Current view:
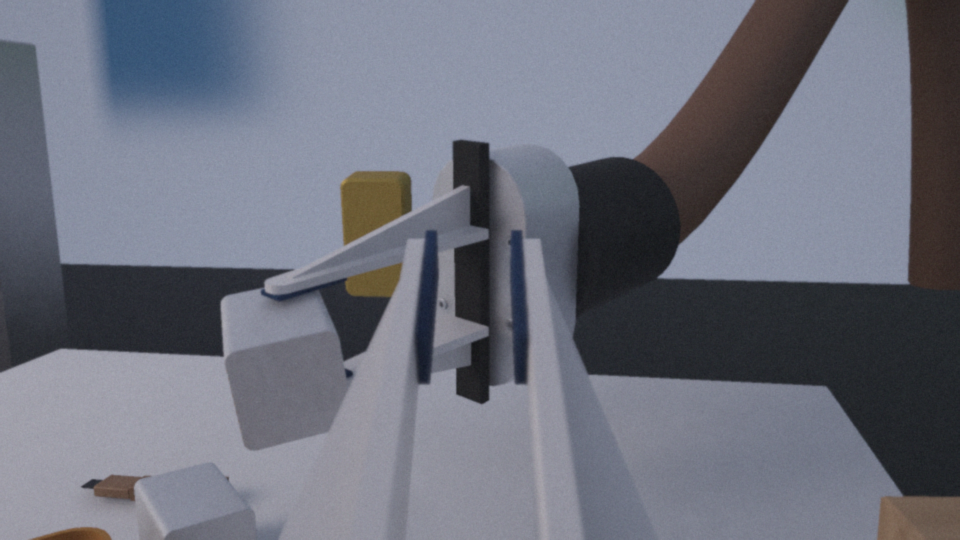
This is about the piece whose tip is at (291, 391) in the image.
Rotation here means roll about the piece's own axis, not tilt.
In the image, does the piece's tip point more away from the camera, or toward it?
toward
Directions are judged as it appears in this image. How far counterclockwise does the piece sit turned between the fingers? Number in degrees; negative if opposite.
6
